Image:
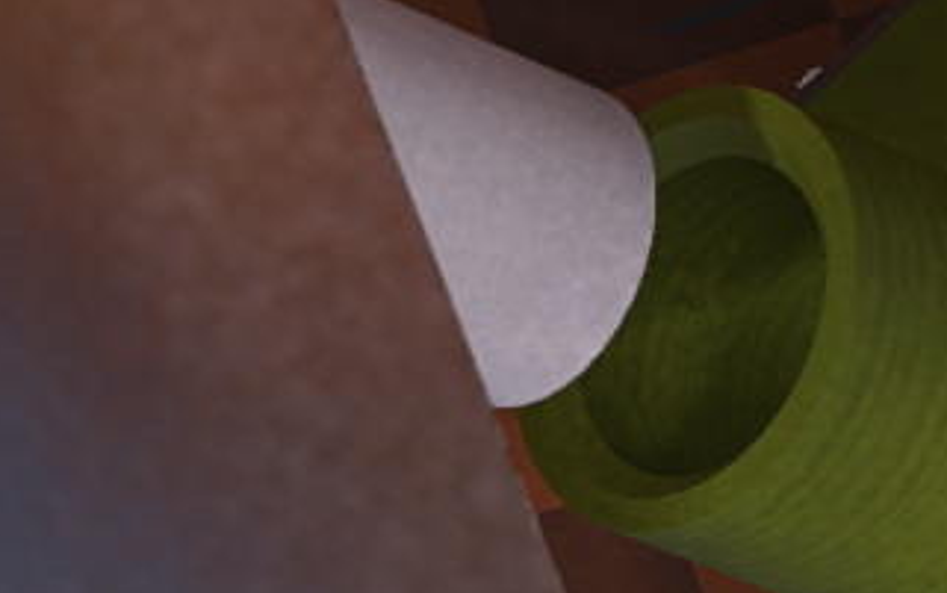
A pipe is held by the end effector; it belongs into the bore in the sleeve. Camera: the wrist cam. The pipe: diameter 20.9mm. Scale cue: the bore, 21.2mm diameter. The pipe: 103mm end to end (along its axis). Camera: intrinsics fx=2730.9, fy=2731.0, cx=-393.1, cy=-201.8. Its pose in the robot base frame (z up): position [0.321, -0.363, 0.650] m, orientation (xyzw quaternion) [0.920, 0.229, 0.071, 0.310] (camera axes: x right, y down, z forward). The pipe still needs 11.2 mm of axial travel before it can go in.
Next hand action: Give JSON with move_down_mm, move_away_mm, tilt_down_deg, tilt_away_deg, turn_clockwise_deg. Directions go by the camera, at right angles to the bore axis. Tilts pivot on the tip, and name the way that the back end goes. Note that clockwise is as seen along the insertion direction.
{"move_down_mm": 0.1, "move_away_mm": 0.1, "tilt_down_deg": 0, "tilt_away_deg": 0, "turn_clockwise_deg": 0}
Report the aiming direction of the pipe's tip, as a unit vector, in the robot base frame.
[1.00, 0.01, 0.00]
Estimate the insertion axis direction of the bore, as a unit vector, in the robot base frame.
[1.00, 0.00, 0.00]
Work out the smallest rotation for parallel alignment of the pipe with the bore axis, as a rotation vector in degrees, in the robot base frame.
[0, 0, 0]
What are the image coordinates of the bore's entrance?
(672, 303)
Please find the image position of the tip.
(533, 243)
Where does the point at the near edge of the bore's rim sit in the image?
(784, 350)
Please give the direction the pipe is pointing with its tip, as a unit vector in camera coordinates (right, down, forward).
[0.89, 0.37, 0.27]
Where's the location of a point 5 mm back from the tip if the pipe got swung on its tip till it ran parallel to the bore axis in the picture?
(469, 217)
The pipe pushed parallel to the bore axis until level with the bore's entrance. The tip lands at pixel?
(674, 302)
